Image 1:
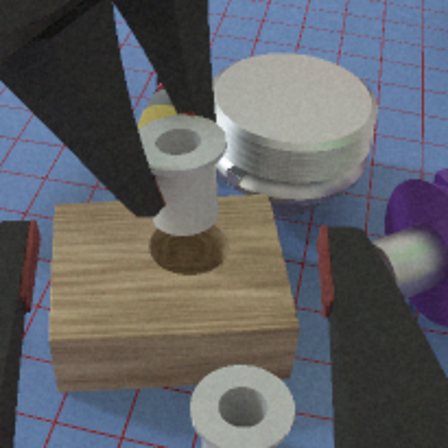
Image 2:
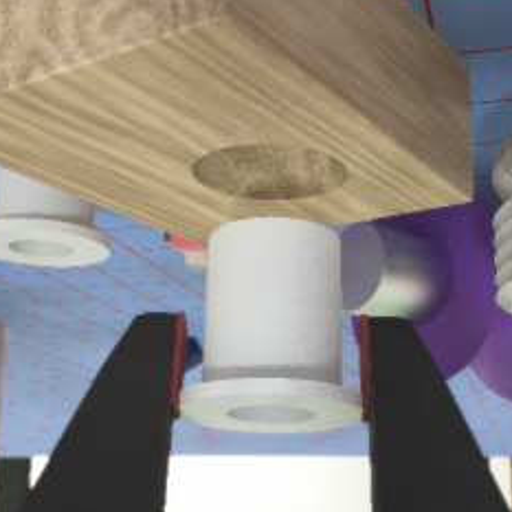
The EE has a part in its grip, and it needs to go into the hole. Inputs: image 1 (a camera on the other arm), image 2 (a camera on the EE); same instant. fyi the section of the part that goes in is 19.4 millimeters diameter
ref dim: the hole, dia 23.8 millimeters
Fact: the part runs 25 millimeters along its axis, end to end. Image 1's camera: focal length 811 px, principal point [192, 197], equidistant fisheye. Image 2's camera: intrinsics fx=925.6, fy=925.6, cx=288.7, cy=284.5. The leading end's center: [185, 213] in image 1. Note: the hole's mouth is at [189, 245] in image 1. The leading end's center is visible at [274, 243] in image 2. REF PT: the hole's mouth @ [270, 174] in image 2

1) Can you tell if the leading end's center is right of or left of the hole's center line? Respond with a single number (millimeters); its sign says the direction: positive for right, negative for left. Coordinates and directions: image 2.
+0.9
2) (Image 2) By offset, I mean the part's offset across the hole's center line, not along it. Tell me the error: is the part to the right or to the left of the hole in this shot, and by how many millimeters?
To the right, 0.9 millimeters
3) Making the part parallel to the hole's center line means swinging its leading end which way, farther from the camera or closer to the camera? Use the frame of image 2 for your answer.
Closer
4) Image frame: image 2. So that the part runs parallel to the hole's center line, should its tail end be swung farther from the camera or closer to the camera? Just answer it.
Farther
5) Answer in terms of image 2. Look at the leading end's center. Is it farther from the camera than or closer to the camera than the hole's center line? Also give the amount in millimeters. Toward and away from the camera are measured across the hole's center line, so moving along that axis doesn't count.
1.9 mm closer
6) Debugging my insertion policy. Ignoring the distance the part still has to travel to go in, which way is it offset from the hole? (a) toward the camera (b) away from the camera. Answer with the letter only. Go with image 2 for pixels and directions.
a
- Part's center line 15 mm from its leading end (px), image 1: [181, 172]
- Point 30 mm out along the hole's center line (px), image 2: [266, 370]
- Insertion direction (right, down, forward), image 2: [0.02, -0.97, 0.24]
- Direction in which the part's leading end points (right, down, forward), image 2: [0.01, -0.94, 0.34]
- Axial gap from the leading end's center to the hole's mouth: 11.5 mm
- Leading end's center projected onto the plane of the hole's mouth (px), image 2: [276, 169]
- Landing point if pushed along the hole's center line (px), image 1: [184, 241]
